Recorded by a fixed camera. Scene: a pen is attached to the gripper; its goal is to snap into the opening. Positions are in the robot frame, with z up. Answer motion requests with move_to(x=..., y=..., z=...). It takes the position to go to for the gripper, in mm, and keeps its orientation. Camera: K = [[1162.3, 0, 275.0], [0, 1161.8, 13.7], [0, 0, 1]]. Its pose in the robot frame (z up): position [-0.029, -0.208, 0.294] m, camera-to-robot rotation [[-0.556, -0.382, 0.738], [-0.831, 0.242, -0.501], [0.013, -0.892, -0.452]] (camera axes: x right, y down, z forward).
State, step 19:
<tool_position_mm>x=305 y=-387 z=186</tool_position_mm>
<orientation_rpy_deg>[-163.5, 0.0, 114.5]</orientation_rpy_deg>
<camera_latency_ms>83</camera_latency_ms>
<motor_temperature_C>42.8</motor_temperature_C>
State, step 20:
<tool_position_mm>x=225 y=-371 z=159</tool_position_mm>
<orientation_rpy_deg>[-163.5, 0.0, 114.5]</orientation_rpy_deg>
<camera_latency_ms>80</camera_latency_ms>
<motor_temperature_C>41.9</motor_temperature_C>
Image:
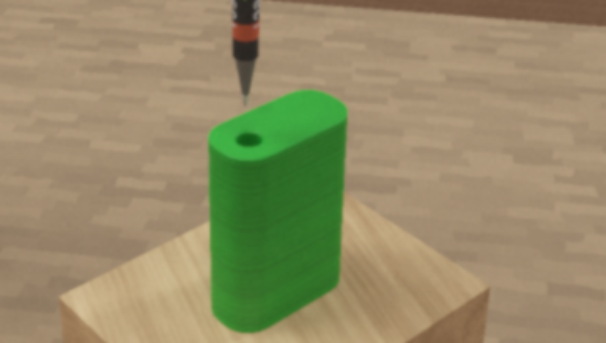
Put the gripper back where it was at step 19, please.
move_to(x=305, y=-387, z=186)
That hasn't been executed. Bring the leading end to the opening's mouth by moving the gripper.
move_to(x=224, y=-372, z=148)
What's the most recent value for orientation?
[-163.5, 0.0, 114.5]
